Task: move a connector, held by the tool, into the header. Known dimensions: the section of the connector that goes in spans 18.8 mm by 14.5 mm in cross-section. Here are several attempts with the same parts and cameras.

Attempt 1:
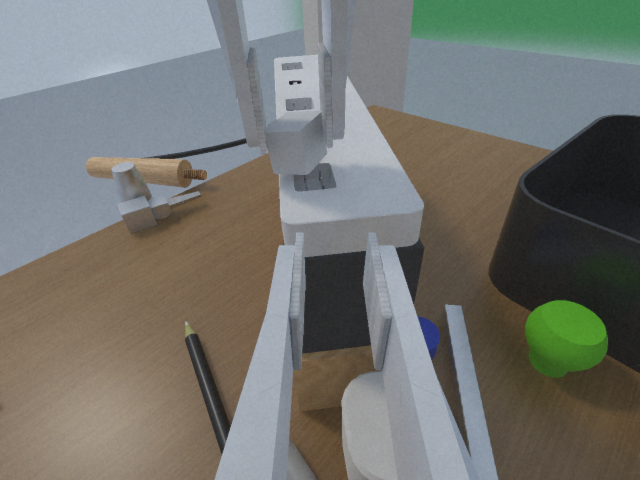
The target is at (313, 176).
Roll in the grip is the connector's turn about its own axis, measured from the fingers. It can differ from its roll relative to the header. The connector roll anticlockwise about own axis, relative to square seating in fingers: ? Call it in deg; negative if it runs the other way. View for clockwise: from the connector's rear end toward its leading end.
-29
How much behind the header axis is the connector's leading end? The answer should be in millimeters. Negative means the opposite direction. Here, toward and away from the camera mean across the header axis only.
+3.8
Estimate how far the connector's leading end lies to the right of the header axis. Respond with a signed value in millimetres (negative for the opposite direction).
-4.1
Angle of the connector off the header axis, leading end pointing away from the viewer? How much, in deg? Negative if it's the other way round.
-5
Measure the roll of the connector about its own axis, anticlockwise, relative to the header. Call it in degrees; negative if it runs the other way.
-29

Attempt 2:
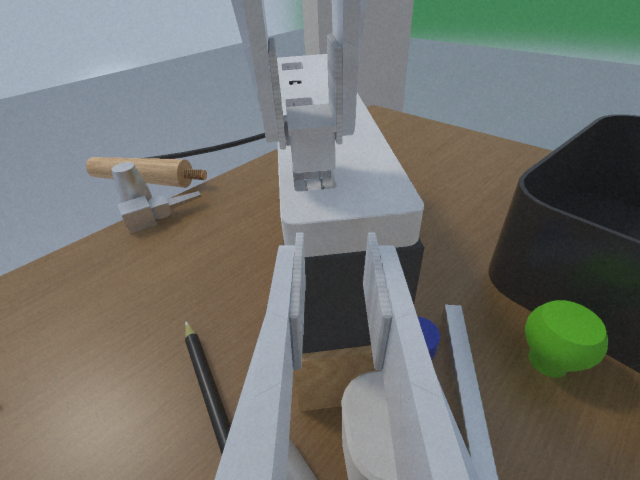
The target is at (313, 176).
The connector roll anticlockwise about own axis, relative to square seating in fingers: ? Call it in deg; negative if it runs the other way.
0
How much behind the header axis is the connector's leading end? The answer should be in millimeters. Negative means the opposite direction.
0.0
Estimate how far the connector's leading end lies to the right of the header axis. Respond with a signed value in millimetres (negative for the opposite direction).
0.0
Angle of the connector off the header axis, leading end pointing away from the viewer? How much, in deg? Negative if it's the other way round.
0
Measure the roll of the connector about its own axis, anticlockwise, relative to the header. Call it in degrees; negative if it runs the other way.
0

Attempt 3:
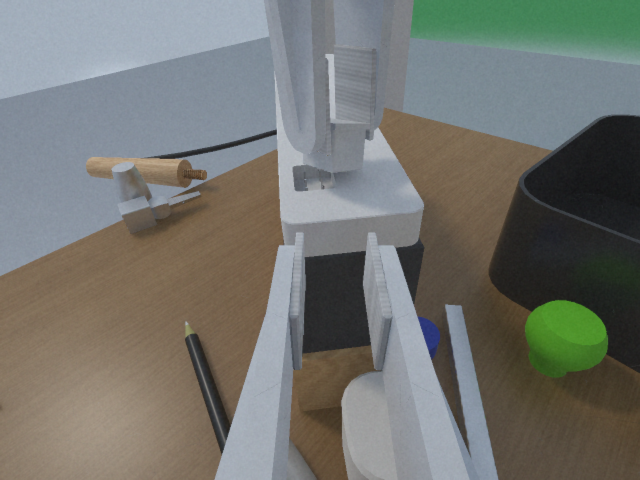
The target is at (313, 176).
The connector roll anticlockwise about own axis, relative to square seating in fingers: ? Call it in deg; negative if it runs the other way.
-1
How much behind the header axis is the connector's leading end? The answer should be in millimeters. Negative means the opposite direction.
+0.4
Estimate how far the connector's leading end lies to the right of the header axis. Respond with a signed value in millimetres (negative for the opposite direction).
+6.9
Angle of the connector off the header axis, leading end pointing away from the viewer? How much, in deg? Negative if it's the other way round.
-17
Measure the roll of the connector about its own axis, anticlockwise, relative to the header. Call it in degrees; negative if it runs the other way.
+30

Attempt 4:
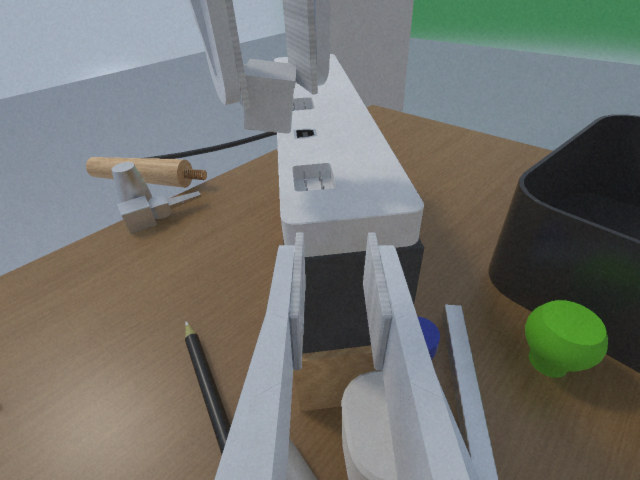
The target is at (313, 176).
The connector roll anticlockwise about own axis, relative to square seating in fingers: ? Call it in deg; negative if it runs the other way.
-23
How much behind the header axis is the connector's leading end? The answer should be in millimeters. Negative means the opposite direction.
-0.8
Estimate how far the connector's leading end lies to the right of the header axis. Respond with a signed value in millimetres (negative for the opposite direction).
-13.3
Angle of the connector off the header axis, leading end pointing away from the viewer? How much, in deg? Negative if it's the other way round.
-1
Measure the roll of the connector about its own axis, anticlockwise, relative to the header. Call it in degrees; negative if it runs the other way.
-4

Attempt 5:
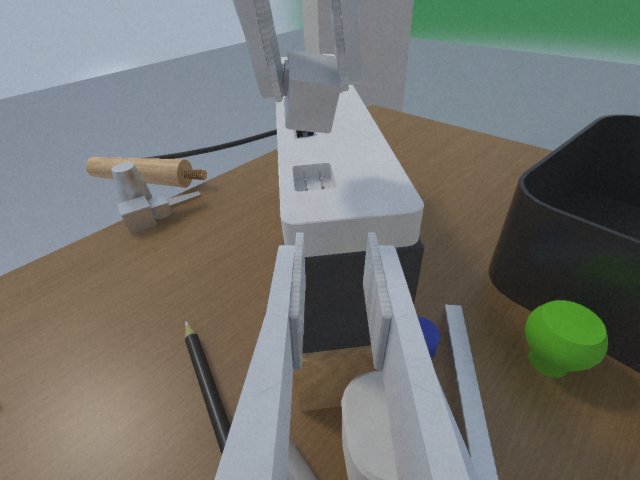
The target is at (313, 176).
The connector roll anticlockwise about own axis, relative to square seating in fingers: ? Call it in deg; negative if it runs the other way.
+2
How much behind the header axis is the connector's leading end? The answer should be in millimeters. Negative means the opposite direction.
-1.5
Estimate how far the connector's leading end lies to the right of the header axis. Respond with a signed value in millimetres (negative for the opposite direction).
-1.0
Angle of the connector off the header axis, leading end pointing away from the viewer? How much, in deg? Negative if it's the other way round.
+9
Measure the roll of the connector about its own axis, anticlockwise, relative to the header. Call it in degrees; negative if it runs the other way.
0

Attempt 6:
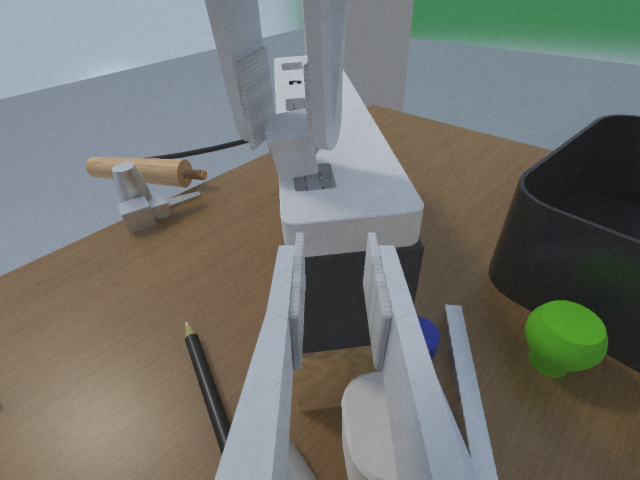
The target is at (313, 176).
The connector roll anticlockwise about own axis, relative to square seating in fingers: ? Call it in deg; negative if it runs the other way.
+24
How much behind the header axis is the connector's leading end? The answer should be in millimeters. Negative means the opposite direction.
+6.2
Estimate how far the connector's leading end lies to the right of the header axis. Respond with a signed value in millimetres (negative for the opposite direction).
-5.6
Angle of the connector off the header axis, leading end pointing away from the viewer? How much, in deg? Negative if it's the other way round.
+5
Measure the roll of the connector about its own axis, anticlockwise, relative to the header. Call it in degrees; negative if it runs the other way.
-1

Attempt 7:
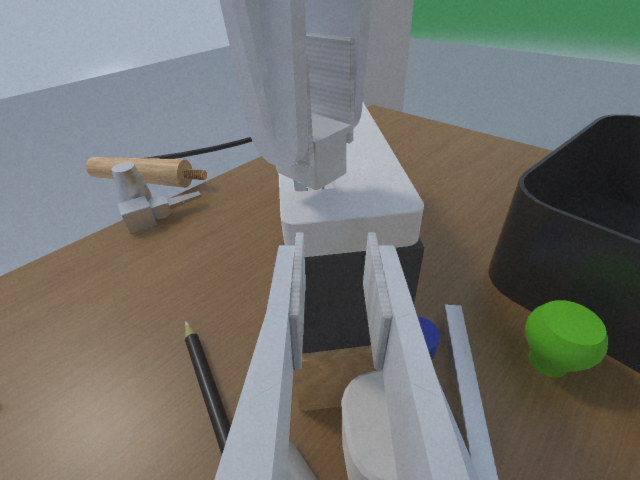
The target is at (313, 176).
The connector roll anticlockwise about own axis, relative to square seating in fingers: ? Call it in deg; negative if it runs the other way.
-4
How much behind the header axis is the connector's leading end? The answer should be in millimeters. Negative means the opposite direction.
-14.4
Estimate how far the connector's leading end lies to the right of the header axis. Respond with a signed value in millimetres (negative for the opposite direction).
-0.6
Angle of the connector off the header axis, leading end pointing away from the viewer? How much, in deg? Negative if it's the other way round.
0
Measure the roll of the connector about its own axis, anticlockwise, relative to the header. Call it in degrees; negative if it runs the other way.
+40

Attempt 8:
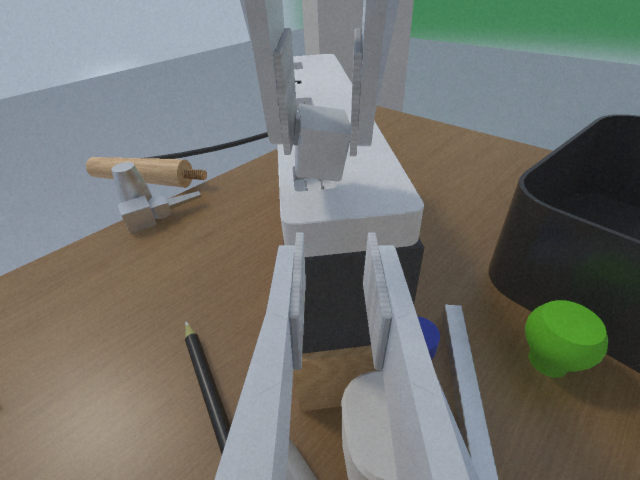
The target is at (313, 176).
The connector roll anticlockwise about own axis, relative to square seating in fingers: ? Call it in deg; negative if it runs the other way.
+9
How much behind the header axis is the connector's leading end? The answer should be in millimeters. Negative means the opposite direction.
-11.4
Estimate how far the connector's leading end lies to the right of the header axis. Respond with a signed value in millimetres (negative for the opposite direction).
+1.4
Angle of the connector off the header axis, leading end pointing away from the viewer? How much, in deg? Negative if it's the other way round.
-1
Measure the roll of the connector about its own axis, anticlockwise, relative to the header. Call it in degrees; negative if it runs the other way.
-2
